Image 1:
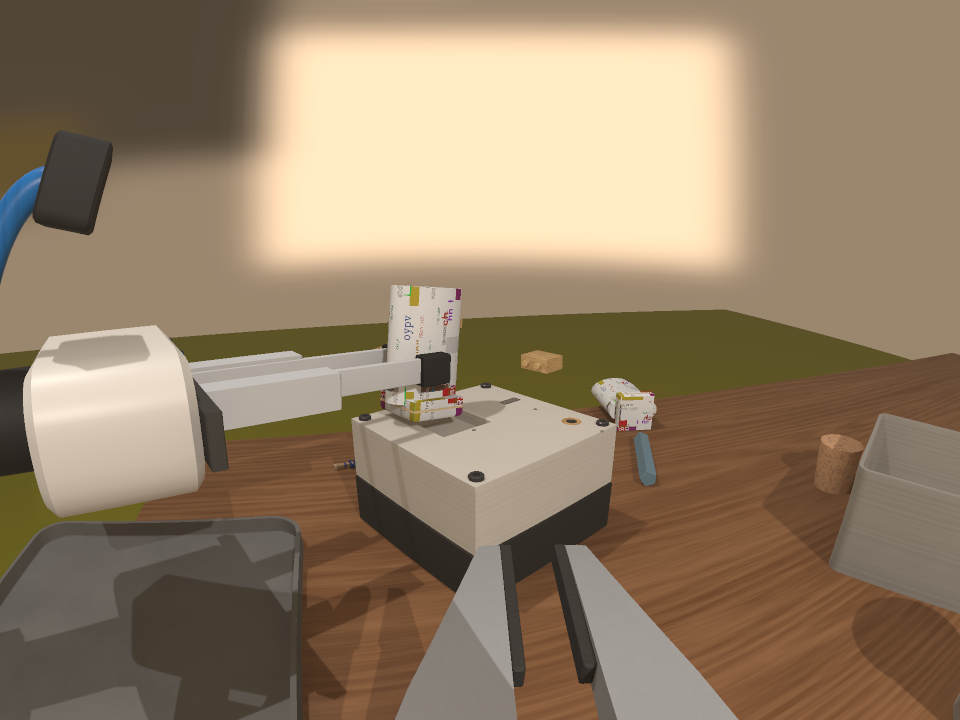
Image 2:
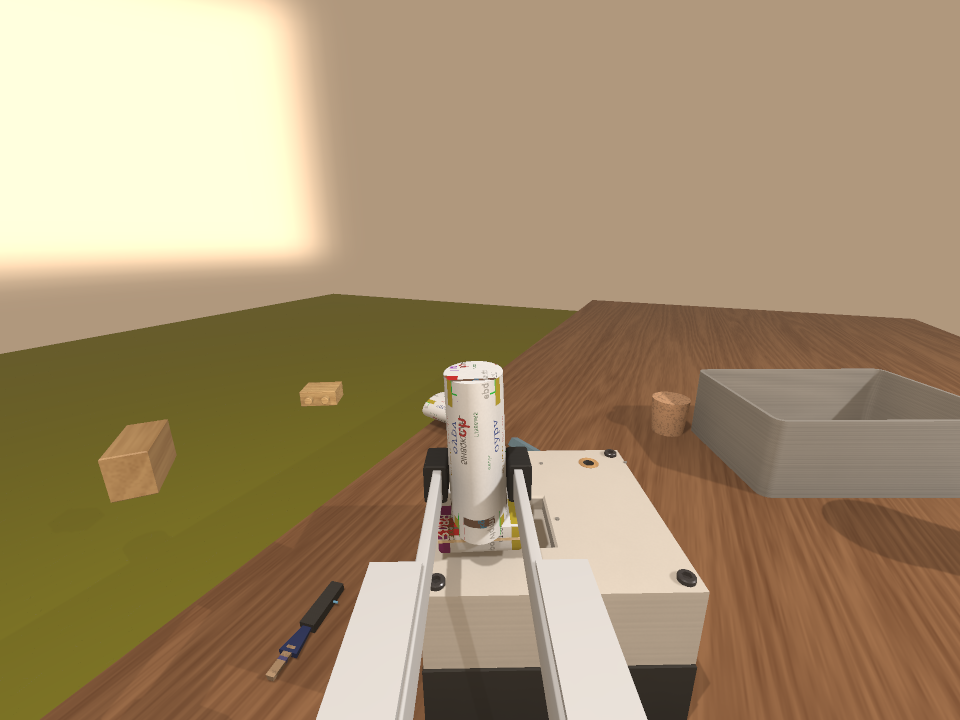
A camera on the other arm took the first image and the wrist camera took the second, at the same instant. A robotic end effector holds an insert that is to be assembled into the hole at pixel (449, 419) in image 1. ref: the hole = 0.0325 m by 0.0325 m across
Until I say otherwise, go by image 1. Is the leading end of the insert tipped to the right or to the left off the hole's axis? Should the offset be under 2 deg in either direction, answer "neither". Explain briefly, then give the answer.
Leading end at (420, 412)
50 mm back along its center line: (425, 319)
If it were straight, that would be at (417, 320)
The difference has a component of 7.5 px to the right
At about 1.93 px/mm, that's 7.5 / 1.93 = 3.9 mm
Its upper end leans asin(3.9 / 50) = 4° that way, so its leading end points to the left
=> Left

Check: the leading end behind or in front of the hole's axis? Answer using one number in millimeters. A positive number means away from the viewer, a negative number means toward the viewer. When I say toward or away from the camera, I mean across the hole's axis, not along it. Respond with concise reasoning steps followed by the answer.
Image 1: leading end at (420, 412), hole at (449, 419)
Image 2: leading end at (480, 528), hole at (511, 519)
Let g be the gap along the axis, d the offset away from image 1's camera, and s the offset to the right in image 1
s ≈ -15.0 mm
In image 1 it looks 4.2 mm out along the axis: 0.93 g + 0.36 d + 0.01 s = 4.2
In image 2 it looks -12.8 mm across the axis (right is positive): -0.86 d + 0.52 s = -12.8
Solving: g = 2.4 mm, d = 5.8 mm
=> 5.8

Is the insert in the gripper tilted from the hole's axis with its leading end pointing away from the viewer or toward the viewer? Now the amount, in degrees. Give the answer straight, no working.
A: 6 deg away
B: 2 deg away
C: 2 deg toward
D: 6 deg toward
D
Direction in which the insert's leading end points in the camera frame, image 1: [-0.07, 0.99, 0.14]
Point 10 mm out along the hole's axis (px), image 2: (511, 500)
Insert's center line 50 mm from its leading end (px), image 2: (475, 412)
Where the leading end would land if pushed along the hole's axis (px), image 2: (480, 533)
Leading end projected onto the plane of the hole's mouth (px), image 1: (420, 416)

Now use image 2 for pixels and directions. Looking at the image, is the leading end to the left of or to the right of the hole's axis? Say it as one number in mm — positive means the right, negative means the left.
-13.2

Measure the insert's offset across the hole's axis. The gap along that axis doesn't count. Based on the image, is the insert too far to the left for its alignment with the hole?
Yes
